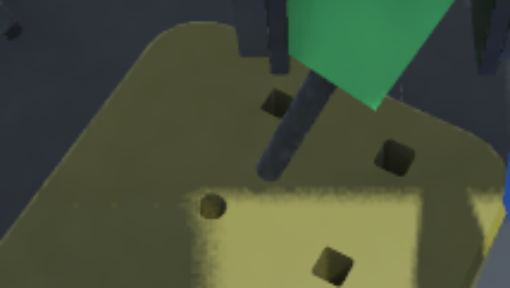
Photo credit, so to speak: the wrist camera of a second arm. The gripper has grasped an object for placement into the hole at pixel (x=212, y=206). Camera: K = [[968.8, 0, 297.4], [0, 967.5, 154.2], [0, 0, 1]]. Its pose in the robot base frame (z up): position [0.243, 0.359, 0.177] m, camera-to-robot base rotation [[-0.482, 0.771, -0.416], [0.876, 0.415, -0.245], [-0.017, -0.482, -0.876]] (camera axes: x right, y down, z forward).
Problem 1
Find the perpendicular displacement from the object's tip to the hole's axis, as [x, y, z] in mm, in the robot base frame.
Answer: [6.5, -7.5, 0.0]
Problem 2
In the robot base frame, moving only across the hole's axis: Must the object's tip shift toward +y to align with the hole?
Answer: No
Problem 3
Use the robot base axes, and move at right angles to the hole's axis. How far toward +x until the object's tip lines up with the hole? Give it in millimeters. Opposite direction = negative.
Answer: +6.5
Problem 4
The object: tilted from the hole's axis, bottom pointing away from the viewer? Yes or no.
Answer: Yes
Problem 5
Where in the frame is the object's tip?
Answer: [269, 169]
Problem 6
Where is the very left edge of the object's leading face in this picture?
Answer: [256, 169]
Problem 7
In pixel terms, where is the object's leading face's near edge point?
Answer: [270, 181]
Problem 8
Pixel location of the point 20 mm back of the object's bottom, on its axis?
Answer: [307, 106]
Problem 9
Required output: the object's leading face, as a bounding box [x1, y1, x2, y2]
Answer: [256, 157, 281, 181]
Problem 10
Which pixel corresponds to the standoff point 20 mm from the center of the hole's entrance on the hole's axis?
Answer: [199, 146]
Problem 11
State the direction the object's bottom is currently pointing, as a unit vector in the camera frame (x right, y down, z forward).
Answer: [-0.29, 0.46, 0.84]
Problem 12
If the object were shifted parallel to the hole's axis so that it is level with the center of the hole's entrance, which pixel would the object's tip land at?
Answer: [271, 194]
